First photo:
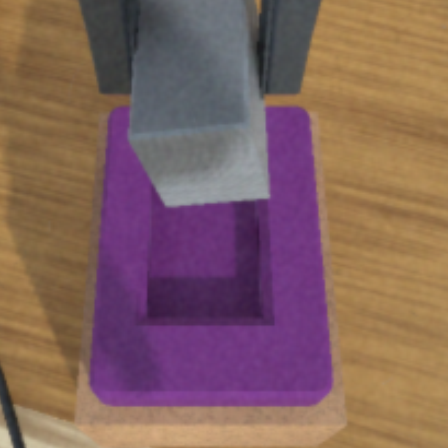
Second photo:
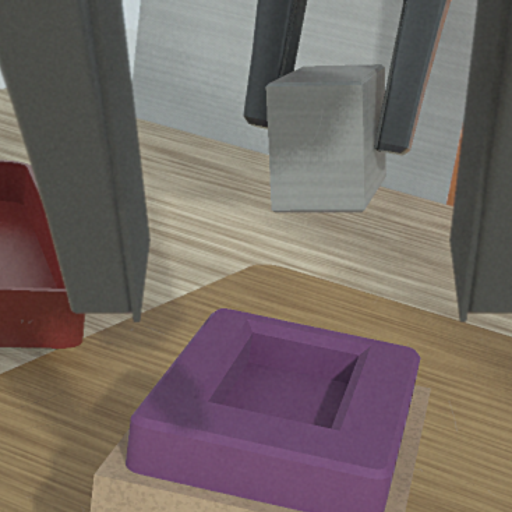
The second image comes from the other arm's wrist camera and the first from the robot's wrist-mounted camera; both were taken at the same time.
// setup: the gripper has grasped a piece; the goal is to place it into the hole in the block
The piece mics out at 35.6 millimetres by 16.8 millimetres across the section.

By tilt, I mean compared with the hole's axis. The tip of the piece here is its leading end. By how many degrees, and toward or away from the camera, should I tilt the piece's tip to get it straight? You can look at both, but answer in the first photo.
2 degrees, away from the camera.

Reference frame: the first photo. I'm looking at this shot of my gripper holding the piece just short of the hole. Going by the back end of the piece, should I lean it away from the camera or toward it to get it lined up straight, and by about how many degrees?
Toward the camera, 2°

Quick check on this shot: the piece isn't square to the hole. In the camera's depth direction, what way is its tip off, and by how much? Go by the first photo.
Toward the camera, 2°

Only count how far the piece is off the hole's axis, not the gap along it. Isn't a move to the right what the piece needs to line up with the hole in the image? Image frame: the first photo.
No

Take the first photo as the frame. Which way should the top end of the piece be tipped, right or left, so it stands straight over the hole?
It should be tipped right.

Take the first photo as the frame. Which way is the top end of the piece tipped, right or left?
It's tipped left.

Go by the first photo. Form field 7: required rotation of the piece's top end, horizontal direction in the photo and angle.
Right, 12°

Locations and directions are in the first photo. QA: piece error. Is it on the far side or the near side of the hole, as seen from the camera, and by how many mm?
Far side, 5 mm

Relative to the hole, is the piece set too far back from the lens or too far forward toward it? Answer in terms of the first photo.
Too far back from the lens, 5 mm.
